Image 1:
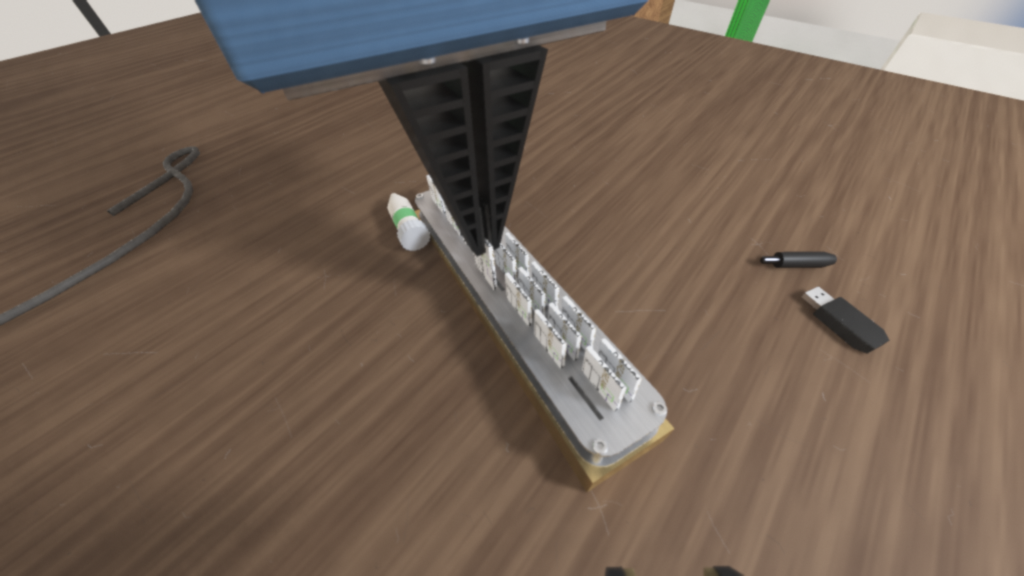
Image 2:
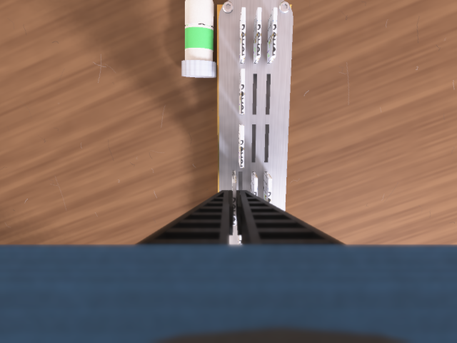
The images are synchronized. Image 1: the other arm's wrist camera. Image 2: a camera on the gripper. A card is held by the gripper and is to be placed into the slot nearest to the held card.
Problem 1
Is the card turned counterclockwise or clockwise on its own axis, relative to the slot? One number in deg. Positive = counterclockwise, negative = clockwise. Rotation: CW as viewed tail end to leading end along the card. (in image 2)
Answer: 0
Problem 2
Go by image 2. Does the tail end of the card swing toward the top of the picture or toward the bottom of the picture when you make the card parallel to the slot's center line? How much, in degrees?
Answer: Up, 1 degree
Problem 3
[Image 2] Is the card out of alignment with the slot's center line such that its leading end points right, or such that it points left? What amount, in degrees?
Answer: 0 degrees
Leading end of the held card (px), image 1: (486, 276)
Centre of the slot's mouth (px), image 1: (494, 278)
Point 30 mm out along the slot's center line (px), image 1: (489, 238)
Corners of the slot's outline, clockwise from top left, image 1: (483, 266), (486, 265), (505, 289), (501, 291)
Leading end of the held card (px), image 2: (233, 188)
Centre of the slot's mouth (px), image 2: (240, 189)
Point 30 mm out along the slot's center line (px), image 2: (242, 203)
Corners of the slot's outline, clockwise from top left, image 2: (238, 171), (242, 171), (242, 207), (238, 207)
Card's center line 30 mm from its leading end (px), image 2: (234, 203)
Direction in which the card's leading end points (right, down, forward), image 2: [0.01, -0.20, 0.98]
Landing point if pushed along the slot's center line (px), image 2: (233, 187)
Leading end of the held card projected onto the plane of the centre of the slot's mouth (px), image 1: (486, 279)
